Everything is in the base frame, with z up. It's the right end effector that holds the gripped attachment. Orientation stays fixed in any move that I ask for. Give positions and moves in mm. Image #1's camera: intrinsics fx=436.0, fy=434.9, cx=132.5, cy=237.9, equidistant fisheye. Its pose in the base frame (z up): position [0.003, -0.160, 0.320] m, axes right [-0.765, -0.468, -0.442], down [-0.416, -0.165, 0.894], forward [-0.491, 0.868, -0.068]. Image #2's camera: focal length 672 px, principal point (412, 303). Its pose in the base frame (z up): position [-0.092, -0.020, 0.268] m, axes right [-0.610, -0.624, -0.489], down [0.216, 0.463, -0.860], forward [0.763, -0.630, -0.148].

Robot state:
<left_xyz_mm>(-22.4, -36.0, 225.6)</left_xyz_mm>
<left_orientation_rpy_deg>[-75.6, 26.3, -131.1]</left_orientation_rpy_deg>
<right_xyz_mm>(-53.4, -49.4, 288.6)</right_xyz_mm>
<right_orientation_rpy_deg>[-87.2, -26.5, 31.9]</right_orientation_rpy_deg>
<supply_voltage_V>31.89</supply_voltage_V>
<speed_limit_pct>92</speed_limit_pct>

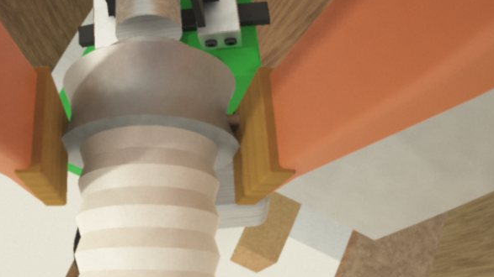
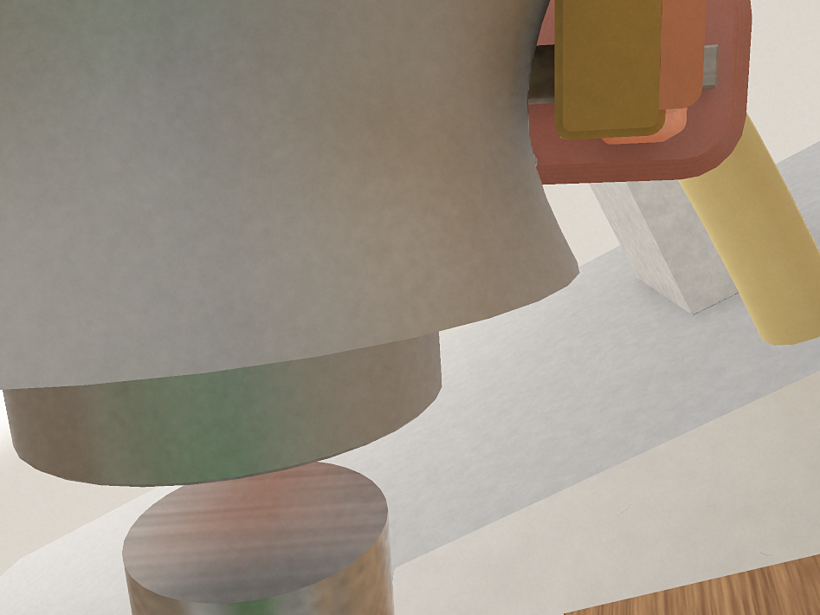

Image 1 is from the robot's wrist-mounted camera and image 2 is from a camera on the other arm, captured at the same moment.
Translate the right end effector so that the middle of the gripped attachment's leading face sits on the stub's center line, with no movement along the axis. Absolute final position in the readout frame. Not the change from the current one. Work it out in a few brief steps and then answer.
Now at (-53.4, -49.4, 288.6)
Move by (0.2, -0.4, 0.0)
x: -53.4 + 0.2 = -53.2
y: -49.4 - 0.4 = -49.8
z: 288.6 + 0.0 = 288.6
Answer: (-53.2, -49.8, 288.6)
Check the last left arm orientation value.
[-75.6, 26.3, -131.1]
